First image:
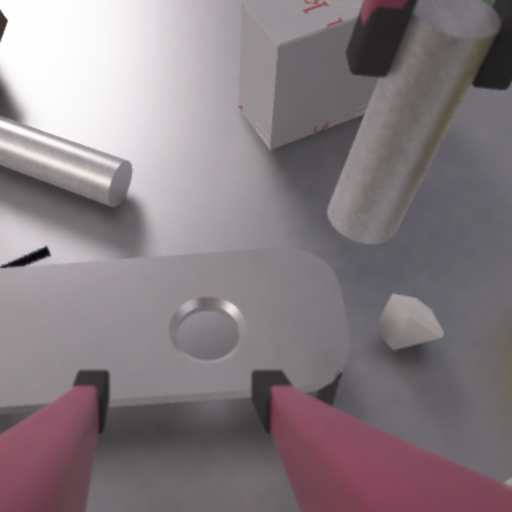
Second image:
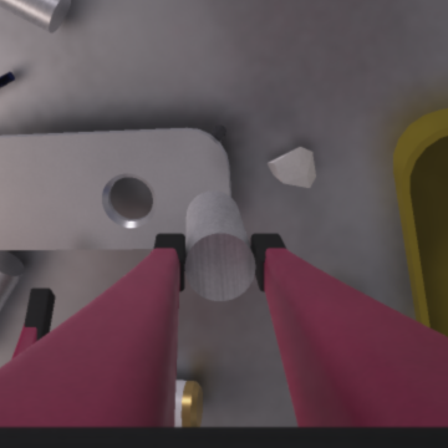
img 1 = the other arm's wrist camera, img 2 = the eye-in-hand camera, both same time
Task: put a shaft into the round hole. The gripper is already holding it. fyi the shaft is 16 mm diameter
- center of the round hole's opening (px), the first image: (207, 329)
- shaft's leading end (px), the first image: (362, 217)
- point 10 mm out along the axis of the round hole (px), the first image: (207, 308)
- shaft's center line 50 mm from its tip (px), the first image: (451, 18)
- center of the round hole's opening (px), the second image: (129, 200)
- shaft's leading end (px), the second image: (213, 217)
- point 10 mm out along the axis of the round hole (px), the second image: (121, 209)
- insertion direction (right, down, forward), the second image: [0.17, -0.25, 0.95]
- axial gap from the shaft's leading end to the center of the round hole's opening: 36 mm
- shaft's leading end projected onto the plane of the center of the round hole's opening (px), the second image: (227, 184)
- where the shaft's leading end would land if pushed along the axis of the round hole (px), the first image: (341, 302)
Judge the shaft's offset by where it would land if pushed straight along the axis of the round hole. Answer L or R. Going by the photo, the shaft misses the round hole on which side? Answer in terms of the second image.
R
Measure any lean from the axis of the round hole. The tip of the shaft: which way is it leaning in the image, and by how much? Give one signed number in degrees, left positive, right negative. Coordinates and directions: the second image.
10°
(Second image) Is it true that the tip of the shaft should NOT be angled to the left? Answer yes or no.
yes
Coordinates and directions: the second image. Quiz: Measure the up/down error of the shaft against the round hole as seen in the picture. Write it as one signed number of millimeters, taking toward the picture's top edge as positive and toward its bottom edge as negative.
+8 mm
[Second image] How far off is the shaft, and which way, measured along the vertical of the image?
8 mm toward the top
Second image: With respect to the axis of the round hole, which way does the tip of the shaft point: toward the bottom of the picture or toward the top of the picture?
down
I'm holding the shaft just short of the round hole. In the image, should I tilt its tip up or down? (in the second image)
Up
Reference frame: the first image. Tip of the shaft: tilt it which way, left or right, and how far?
9° to the right
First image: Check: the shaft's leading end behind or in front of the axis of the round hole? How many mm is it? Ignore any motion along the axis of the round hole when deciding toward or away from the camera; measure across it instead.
behind, 13 mm
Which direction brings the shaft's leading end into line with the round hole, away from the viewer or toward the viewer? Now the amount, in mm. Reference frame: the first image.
toward, 13 mm
